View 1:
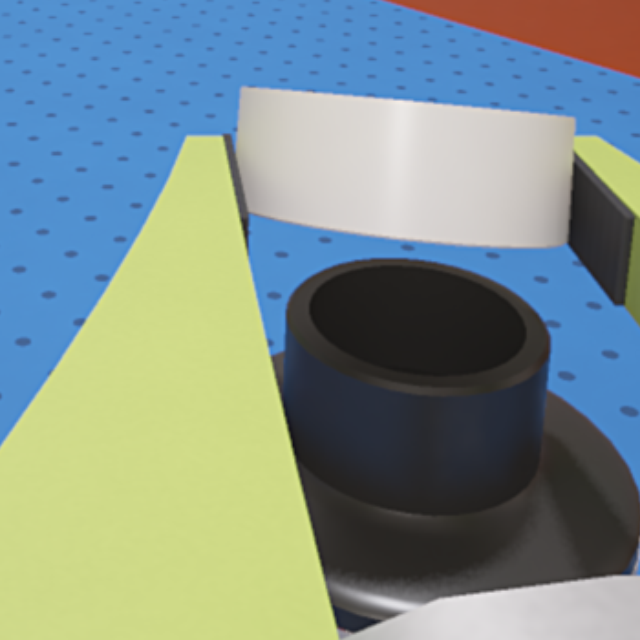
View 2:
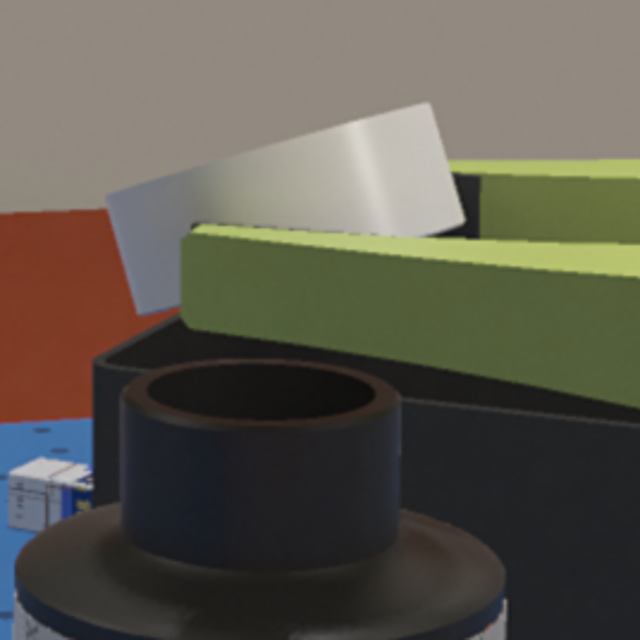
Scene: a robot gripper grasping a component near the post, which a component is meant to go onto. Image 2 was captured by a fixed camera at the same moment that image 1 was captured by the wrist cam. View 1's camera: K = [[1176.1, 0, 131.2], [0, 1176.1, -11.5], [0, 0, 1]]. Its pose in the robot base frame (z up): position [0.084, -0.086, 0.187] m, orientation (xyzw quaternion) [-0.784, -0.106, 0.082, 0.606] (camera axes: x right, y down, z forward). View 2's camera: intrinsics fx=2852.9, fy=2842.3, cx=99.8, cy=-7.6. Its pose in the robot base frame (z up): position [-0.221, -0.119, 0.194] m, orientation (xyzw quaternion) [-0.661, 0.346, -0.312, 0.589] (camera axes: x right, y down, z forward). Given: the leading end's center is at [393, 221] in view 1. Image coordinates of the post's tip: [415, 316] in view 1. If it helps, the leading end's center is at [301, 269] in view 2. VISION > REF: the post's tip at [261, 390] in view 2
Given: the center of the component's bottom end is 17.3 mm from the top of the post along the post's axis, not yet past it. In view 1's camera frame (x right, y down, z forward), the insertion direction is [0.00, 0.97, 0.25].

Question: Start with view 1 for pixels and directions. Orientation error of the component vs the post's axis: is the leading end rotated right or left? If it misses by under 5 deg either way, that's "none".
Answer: none
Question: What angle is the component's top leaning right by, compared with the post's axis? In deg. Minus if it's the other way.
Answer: 0
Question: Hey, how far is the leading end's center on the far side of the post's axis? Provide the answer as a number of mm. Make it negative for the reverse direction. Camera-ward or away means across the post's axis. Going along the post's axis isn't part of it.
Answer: -7.7
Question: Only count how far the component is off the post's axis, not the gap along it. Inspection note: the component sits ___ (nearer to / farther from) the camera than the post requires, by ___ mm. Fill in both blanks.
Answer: Nearer to, 7.7 mm
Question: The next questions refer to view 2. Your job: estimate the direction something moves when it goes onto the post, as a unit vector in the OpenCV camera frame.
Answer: [-0.01, 0.99, 0.11]
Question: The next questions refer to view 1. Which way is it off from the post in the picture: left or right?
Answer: Left
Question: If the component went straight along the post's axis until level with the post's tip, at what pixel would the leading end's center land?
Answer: [386, 341]
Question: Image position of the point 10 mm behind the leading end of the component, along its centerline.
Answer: [399, 144]
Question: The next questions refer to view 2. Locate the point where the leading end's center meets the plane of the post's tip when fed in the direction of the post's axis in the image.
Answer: [299, 405]
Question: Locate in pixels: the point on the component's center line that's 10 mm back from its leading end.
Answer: [278, 191]
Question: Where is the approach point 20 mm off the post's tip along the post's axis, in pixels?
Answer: [262, 236]
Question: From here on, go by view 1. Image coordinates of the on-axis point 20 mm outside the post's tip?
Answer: [424, 181]
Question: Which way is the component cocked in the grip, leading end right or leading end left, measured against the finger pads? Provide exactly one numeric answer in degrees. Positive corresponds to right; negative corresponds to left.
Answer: -5
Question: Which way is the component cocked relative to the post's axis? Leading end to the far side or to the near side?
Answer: near side
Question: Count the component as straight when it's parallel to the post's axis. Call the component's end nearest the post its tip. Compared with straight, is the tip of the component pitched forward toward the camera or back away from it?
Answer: The tip is pitched forward toward the camera.
